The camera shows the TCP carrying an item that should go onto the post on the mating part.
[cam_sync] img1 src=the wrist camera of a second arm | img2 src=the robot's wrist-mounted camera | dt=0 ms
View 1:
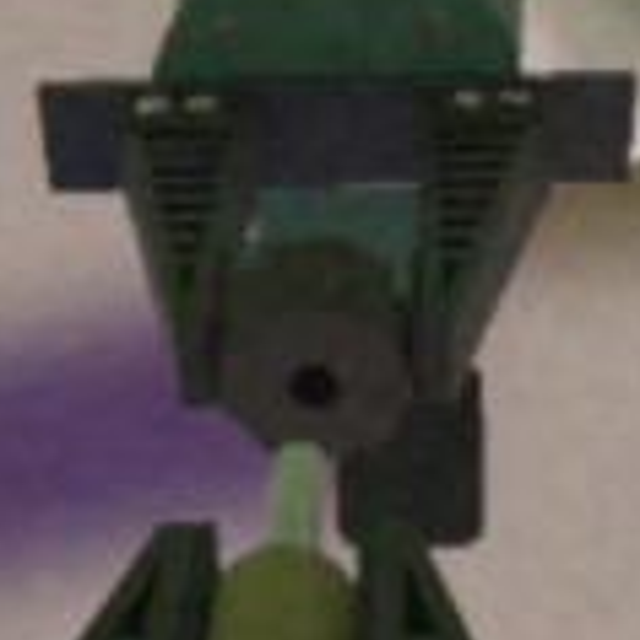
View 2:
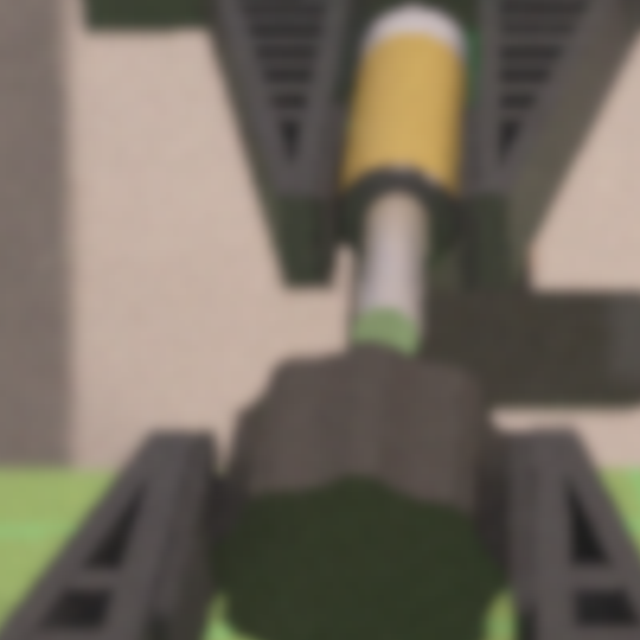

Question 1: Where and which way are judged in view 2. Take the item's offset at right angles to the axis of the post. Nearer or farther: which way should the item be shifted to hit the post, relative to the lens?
Farther
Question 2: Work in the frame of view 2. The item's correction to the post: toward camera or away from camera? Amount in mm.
Away from camera, 2.6 mm.
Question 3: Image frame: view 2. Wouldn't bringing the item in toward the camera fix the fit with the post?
No
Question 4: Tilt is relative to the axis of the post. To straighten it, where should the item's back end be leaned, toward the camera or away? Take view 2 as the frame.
It should be leaned toward the camera.
